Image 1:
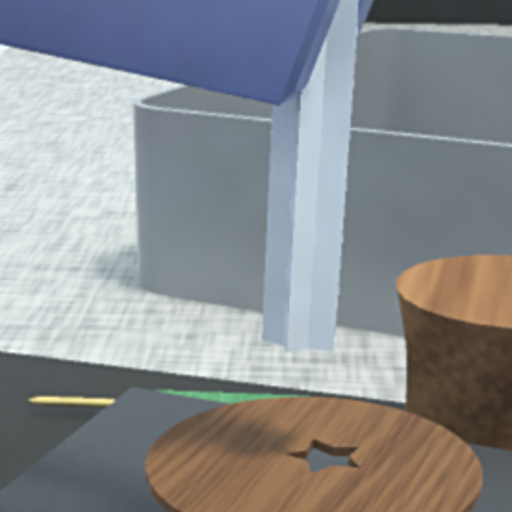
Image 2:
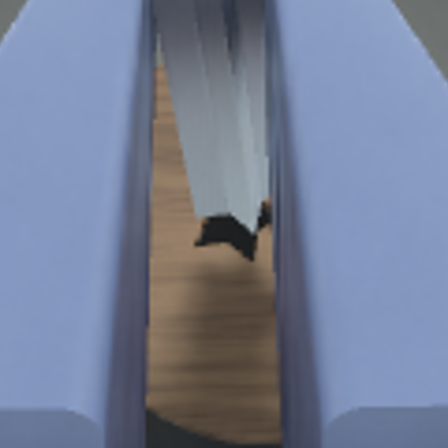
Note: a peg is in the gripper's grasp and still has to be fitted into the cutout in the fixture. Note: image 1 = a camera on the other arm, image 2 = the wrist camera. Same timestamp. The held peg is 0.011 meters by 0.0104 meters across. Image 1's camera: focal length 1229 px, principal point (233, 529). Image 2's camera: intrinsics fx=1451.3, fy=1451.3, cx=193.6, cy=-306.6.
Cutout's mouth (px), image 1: (325, 455)
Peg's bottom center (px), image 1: (301, 342)
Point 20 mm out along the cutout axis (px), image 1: (331, 326)
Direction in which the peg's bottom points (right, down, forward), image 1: [-0.03, 0.91, 0.42]
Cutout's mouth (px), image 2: (234, 215)
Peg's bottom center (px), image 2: (237, 186)
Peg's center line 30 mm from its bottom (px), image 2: (216, 48)
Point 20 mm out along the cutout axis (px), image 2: (235, 137)
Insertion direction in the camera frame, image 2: [0.01, 0.70, 0.72]
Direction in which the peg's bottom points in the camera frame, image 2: [0.09, 0.69, 0.72]
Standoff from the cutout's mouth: 17.0 mm
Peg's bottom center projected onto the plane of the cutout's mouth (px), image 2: (236, 251)
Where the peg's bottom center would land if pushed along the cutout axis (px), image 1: (297, 450)
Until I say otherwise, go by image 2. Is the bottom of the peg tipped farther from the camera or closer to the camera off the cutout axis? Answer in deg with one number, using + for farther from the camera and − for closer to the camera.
0
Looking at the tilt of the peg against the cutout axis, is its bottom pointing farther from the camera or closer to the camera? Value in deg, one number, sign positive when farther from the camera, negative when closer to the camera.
0
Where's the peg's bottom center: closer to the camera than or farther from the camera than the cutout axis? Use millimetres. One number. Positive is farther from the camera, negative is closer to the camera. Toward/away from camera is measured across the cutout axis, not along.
-4.4
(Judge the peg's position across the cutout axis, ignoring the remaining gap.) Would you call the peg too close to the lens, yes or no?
Yes
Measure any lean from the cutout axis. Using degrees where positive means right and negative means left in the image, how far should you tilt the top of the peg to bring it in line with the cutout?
4°
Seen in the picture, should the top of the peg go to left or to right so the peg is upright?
right
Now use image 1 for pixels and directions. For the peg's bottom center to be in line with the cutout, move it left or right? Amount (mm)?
Right, 4.2 mm
